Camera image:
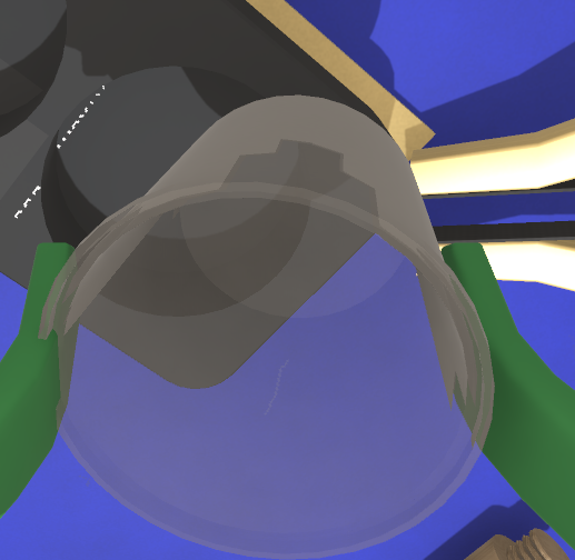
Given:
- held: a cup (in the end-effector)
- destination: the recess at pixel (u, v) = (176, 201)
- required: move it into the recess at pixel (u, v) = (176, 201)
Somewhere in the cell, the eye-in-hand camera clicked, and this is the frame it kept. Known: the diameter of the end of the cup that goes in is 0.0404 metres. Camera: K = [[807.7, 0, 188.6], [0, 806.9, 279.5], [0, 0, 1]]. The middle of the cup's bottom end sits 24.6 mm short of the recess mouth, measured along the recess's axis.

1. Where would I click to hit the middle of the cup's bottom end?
[294, 215]
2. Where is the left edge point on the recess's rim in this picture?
[44, 216]
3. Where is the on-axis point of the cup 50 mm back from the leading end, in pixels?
[253, 394]
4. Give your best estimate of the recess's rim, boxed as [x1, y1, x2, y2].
[41, 66, 310, 316]
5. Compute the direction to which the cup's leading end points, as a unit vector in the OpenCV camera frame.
[0.20, -0.47, 0.86]
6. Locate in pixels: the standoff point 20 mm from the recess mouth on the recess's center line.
[174, 246]
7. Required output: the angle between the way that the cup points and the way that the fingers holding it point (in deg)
18°
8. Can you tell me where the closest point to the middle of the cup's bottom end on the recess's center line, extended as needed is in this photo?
[174, 258]
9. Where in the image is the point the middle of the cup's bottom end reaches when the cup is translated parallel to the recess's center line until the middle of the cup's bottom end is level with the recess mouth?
[279, 163]
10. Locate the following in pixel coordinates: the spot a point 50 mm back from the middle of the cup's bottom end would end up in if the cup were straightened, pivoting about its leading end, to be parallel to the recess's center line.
[345, 398]
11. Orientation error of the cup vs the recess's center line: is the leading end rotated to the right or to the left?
right
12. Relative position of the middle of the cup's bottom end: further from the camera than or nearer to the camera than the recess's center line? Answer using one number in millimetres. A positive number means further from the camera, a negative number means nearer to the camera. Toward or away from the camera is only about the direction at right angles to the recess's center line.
-5.4
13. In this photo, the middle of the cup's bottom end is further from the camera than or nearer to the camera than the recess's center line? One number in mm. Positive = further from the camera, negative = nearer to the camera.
-5.4
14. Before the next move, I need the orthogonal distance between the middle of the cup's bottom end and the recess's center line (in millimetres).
21.5 mm
